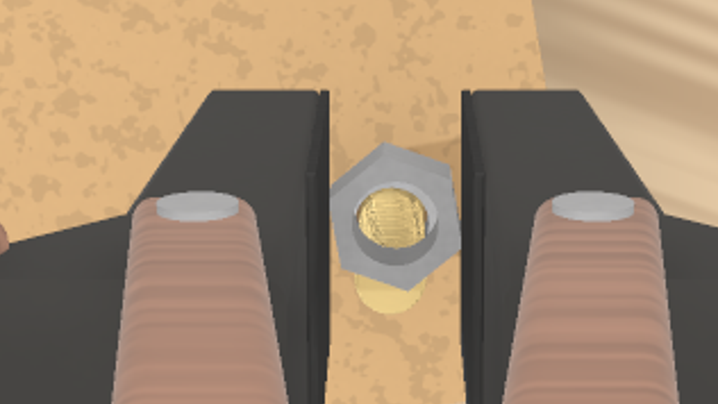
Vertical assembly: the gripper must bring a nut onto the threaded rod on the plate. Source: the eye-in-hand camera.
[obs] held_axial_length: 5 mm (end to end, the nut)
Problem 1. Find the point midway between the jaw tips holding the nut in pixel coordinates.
[395, 214]
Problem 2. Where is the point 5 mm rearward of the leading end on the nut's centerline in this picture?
[395, 223]
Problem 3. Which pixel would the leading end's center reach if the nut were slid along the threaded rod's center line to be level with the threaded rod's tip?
[396, 197]
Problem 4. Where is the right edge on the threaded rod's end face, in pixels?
[425, 282]
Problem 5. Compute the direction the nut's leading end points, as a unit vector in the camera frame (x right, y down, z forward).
[0.01, -0.25, 0.97]
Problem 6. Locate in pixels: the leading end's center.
[396, 207]
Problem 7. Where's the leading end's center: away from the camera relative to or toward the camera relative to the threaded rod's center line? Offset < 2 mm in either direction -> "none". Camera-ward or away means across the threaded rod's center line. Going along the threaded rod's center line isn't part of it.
toward
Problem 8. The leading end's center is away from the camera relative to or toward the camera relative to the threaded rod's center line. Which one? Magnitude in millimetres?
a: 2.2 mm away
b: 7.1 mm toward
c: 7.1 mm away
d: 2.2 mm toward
b
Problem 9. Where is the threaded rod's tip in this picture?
[390, 281]
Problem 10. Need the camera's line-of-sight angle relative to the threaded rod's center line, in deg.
17°
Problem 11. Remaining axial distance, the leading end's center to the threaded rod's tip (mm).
3.1 mm
